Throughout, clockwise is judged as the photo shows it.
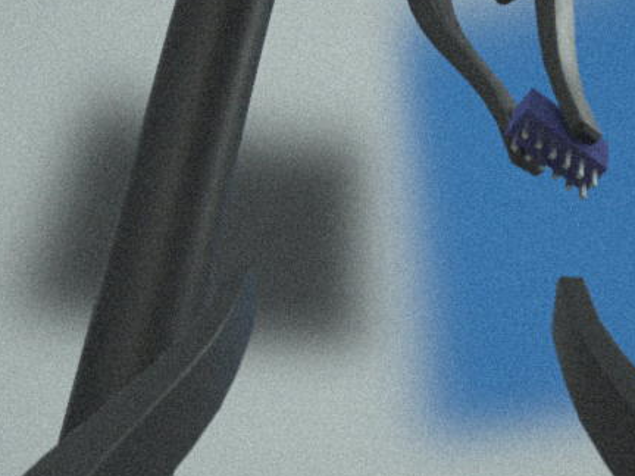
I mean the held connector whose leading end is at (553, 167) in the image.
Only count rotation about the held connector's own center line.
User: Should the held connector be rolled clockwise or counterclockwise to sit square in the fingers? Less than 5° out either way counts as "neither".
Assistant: Clockwise
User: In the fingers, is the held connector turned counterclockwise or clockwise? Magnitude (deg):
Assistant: Counterclockwise, 18°
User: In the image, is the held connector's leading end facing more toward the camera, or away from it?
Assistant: Toward
